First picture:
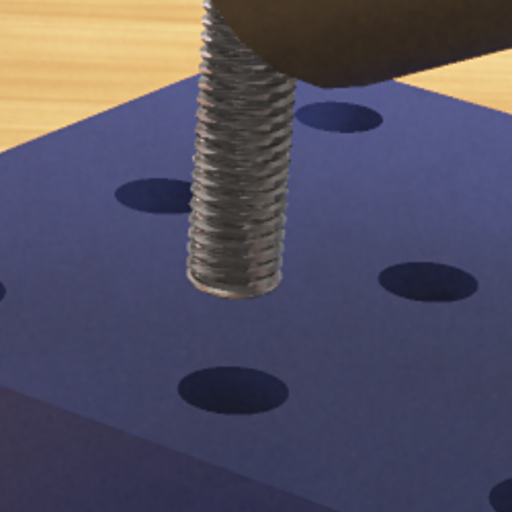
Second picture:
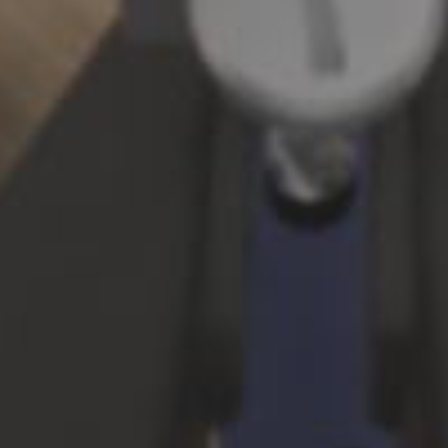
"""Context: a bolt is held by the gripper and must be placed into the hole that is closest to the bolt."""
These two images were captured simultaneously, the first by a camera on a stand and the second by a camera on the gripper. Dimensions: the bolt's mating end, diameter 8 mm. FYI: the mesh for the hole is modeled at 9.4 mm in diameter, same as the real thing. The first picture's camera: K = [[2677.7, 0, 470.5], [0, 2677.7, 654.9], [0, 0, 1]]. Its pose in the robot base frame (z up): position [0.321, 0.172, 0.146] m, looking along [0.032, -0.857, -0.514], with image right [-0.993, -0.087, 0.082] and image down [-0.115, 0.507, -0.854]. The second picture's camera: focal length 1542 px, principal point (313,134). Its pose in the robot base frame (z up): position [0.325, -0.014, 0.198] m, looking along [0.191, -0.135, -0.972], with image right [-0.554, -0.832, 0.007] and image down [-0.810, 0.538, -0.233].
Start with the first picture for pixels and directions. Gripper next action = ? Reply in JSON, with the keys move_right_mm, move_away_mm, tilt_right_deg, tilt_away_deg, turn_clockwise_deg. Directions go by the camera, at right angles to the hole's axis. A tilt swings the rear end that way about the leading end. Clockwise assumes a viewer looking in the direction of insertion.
{"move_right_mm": 0.4, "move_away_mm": -0.4, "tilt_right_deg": -2, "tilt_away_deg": 1, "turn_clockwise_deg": 0}
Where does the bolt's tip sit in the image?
(233,280)
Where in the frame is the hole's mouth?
(233,390)
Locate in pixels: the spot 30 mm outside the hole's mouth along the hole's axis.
(247,44)
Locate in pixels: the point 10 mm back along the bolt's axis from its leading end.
(241,166)
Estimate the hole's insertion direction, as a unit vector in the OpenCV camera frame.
[-0.08, 0.85, 0.51]
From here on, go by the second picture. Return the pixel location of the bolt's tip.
(311,159)
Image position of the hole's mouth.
(310,185)
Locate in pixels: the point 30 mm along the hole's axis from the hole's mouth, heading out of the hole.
(312,110)
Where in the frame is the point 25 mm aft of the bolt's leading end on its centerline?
(313,100)
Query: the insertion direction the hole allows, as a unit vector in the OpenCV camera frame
[-0.01, 0.23, 0.97]
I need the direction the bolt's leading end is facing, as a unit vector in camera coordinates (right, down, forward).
[-0.01, 0.20, 0.98]
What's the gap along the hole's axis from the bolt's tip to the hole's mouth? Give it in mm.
9.8 mm
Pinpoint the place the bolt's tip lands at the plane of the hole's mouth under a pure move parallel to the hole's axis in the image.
(311,180)
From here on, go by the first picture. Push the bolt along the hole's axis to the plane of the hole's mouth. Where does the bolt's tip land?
(229,388)
